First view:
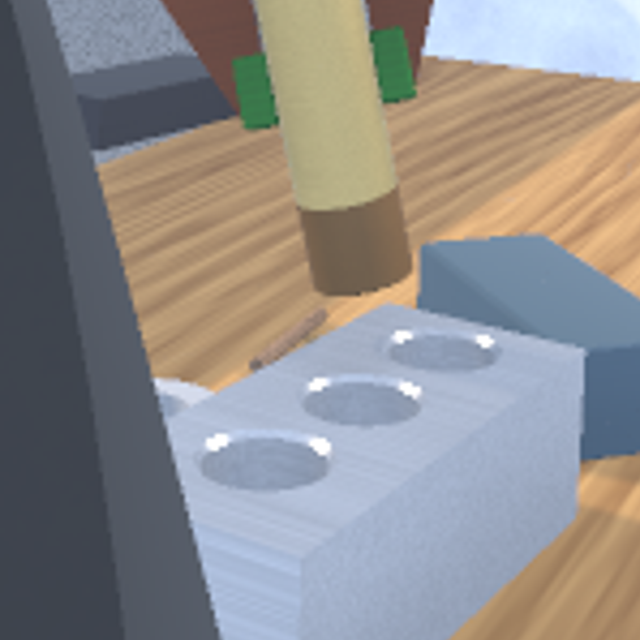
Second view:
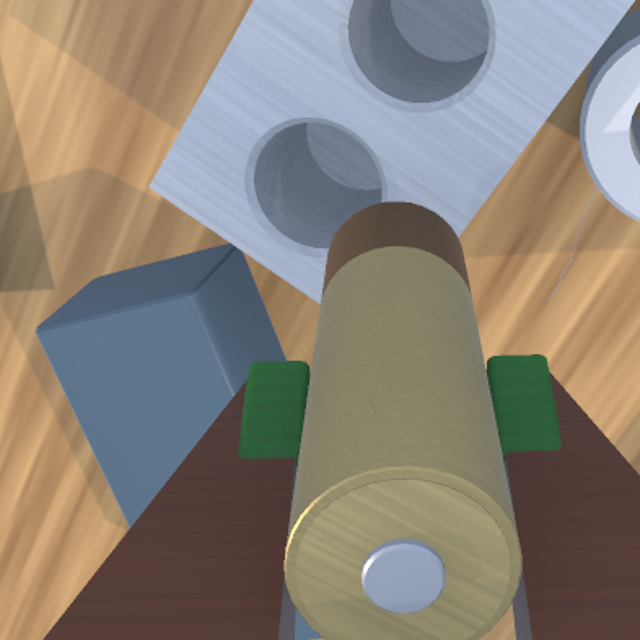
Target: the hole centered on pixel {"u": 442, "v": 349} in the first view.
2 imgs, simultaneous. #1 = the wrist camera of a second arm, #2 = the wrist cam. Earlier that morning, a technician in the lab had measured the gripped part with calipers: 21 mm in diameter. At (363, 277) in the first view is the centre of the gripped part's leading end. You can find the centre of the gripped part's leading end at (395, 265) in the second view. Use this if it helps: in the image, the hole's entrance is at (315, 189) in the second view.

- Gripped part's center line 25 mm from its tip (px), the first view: (340, 161)
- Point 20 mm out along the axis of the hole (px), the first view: (446, 253)
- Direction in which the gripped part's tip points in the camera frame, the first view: [0.18, 0.97, 0.16]
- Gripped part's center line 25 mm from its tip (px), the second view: (397, 340)
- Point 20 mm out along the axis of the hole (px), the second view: (275, 234)
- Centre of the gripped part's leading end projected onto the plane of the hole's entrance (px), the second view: (412, 235)
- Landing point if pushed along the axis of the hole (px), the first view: (361, 335)

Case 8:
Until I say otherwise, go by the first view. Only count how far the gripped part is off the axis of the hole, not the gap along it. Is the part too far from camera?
Yes

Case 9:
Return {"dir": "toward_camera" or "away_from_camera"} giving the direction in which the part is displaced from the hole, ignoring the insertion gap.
{"dir": "away_from_camera"}

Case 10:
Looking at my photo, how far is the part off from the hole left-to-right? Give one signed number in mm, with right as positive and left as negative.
-17 mm

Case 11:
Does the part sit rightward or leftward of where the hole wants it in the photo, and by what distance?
Leftward, 17 mm

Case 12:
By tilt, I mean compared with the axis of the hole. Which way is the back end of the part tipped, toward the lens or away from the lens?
Toward the lens

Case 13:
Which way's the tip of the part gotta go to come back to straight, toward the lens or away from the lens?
Toward
